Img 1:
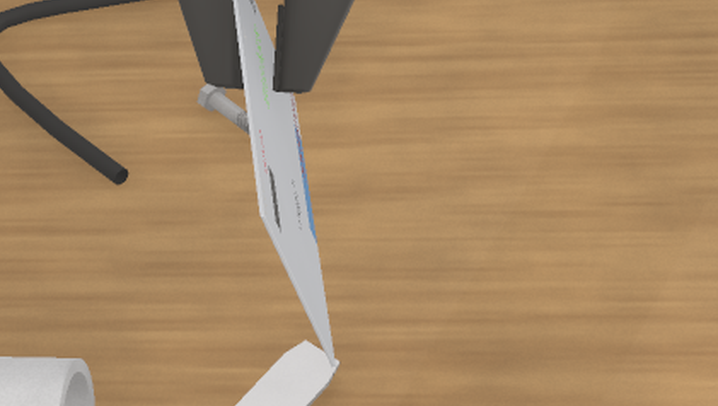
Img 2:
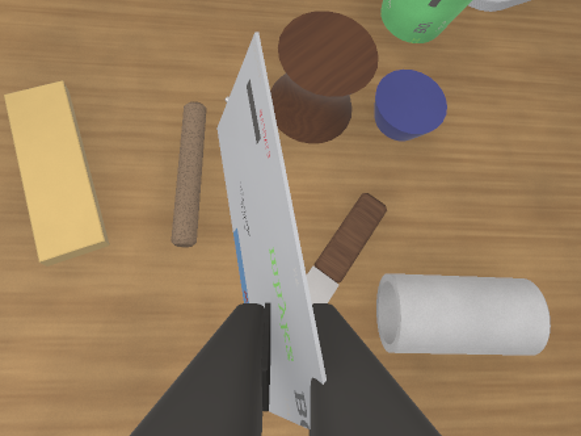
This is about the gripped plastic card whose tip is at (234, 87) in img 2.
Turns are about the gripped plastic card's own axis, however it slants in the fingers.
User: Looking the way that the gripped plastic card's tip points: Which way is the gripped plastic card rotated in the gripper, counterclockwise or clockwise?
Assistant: Clockwise
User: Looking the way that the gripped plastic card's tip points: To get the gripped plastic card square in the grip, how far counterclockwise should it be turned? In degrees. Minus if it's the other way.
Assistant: 17
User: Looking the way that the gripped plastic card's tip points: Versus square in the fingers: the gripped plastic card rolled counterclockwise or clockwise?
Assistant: Clockwise
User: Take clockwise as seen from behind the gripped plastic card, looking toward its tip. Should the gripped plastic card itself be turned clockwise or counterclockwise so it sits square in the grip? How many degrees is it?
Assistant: Counterclockwise, 17°
